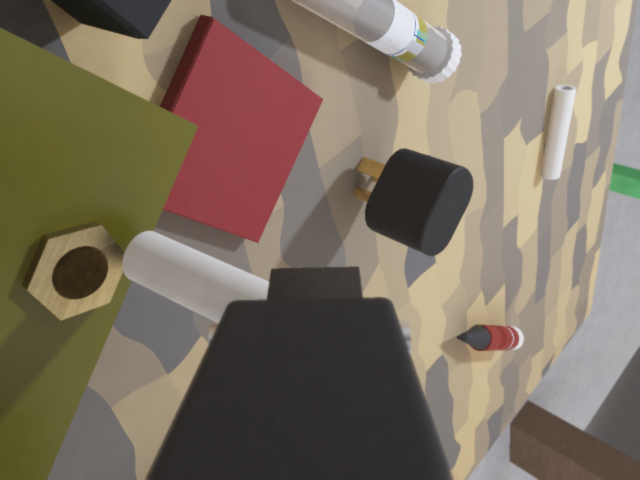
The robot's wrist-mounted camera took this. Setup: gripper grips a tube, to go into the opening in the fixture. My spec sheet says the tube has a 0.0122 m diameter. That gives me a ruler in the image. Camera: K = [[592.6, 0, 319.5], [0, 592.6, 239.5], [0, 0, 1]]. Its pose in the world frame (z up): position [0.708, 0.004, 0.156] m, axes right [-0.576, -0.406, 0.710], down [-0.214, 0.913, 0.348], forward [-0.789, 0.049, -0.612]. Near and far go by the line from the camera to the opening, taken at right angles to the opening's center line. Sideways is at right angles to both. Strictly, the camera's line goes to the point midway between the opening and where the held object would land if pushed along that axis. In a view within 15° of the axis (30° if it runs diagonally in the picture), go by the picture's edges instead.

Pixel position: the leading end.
(143, 255)
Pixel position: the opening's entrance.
(81, 273)
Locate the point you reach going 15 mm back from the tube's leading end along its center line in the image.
(192, 278)
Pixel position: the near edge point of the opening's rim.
(60, 258)
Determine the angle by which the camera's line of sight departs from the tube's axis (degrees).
50°
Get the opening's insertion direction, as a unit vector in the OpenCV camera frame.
[-0.71, -0.35, 0.61]
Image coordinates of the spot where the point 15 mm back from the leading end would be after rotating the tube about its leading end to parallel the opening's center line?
(180, 281)
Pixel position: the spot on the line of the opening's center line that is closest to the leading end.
(90, 280)
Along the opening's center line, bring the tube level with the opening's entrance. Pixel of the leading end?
(133, 249)
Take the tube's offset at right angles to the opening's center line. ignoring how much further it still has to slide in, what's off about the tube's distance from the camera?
it's too far
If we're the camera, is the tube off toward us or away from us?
away from us
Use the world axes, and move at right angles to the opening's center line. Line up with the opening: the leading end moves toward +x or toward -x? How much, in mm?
+x, 10.1 mm
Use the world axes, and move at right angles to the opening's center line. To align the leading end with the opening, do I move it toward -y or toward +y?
+y
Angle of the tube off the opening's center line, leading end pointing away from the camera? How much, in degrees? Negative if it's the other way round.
-10
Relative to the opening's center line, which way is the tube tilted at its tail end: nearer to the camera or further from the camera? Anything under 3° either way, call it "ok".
Further
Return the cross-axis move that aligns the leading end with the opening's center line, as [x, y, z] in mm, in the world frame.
[10.1, 8.1, 0.0]
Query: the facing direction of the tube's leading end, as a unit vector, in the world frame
[0.22, 0.07, -0.97]
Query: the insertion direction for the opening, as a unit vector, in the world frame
[0.00, 0.00, -1.00]
